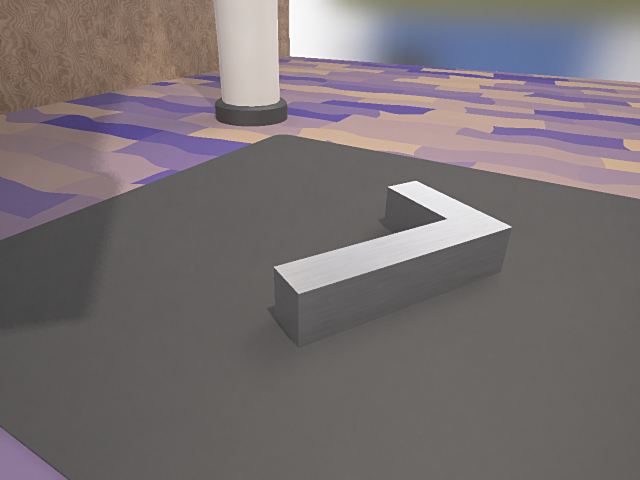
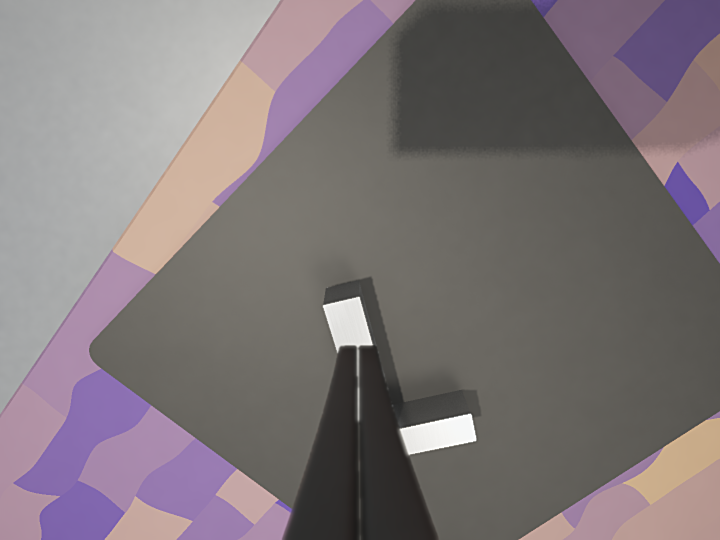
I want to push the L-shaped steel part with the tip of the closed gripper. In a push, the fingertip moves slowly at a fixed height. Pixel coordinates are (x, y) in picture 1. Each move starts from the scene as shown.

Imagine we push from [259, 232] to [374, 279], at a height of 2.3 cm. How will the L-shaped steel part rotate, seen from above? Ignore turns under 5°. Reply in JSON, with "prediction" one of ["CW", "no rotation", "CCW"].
{"prediction": "CCW"}

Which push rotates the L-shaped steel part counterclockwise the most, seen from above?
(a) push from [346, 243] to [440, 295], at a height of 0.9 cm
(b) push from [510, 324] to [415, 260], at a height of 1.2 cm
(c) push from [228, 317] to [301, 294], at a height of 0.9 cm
(a)

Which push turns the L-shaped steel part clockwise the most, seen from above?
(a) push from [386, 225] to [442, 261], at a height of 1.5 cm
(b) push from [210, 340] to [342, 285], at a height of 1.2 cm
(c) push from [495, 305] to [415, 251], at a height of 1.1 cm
(a)

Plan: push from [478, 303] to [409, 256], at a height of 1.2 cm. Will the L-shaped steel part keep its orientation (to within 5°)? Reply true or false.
true

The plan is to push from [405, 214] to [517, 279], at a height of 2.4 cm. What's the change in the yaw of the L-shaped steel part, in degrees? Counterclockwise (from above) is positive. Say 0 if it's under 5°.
-39

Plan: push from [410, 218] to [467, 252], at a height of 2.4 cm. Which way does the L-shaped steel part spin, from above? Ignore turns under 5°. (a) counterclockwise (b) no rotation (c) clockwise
c

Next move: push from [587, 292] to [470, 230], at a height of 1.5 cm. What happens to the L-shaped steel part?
It slides, and turns counterclockwise by about 20° (seen from above).

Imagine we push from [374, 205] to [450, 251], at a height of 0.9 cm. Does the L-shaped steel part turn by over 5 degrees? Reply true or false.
true

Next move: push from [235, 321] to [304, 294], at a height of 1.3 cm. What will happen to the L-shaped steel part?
It slides along with almost no turn.

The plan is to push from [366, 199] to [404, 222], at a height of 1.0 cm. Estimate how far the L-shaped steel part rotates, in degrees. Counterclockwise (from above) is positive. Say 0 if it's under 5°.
-9

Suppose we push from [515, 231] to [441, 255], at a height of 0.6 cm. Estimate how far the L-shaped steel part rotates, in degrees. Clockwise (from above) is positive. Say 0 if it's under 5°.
0
